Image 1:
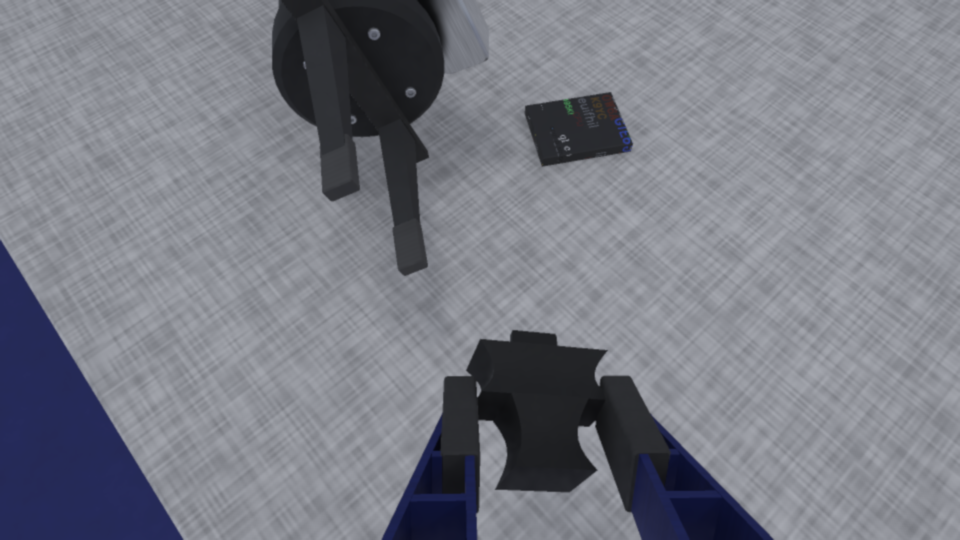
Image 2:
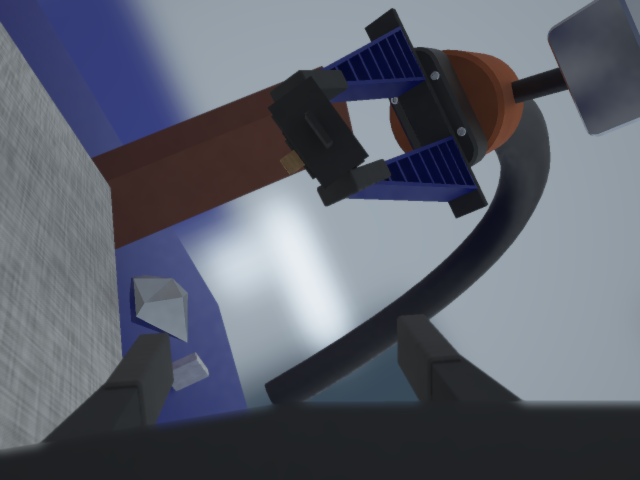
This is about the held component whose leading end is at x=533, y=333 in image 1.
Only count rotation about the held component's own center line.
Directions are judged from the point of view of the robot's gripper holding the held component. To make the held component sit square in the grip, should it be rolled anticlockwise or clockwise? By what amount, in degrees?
10° anticlockwise
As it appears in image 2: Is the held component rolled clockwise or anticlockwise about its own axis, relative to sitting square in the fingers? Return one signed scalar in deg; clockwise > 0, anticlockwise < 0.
-10
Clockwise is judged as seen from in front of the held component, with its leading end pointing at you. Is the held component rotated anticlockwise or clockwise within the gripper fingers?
anticlockwise
